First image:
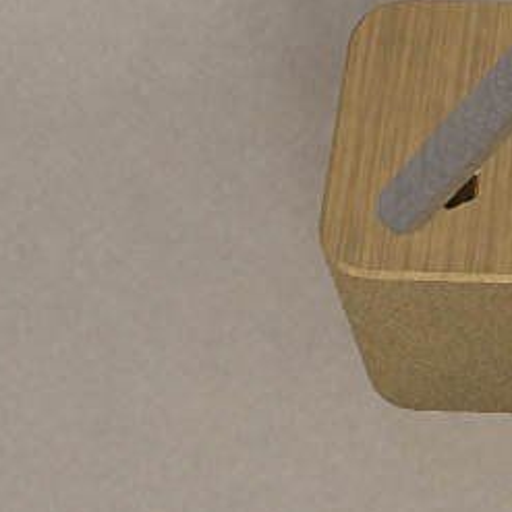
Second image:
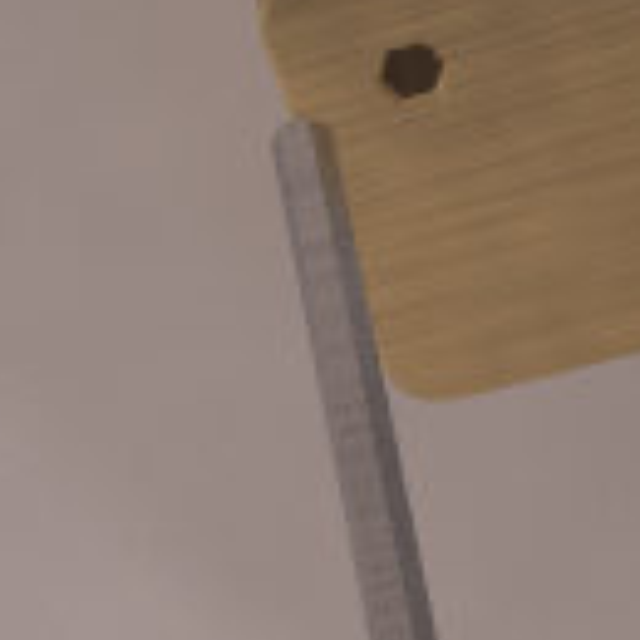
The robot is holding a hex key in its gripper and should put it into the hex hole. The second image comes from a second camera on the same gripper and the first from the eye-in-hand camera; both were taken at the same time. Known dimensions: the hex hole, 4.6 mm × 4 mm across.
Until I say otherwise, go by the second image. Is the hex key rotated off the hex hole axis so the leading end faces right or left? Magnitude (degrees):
Left, 6°
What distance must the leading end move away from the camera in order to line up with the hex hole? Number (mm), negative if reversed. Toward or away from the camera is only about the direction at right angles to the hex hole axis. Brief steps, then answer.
The second image: leading end at (300, 130), hex hole at (413, 74)
The first image: leading end at (397, 214), hex hole at (450, 183)
Let g be the gap along the axis, d the offset away from the second image's camera, and s the offset to the right in the second image
s ≈ -8.2 mm
In the second image it looks 2.6 mm out along the axis: 0.52 g + 0.86 d + 0.05 s = 2.6
In the first image it looks -1.4 mm out along the axis: 0.58 g - 0.4 d + 0.7 s = -1.4
Solving: g = 7.0 mm, d = -0.7 mm
So: 0.7
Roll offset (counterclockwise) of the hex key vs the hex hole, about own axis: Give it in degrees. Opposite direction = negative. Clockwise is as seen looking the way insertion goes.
3
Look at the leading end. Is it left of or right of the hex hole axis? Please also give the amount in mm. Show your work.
Leading end at (300, 130), hex hole at (413, 74)
Gap along the axis ≈ 7.0 mm
Pushed straight in, it lands at (296, 77)
Its miss has a component of 116.3 px left
Scale that way ≈ 14.1 px/mm
Offset = 116.3 / 14.1 = 8.2 mm
So: Left, 8.2 mm
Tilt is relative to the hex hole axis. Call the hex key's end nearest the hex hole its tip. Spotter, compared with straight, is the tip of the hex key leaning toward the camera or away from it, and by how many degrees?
Toward the camera, 33°
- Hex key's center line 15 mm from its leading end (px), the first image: (478, 126)
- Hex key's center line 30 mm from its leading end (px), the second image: (385, 553)
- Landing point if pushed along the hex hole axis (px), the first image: (412, 261)
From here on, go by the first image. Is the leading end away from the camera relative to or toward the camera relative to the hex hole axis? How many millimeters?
Toward, 6.7 mm
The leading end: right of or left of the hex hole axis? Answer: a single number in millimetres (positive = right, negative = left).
-4.9
